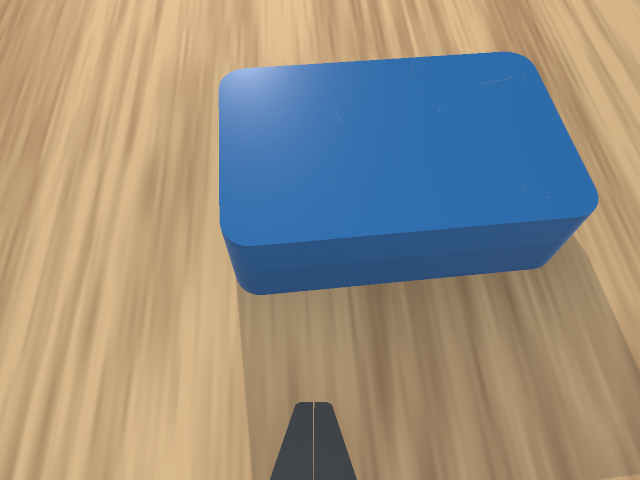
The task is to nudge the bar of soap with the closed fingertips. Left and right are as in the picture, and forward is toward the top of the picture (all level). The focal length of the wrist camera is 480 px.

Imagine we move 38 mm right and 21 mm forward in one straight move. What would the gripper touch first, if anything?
Nothing
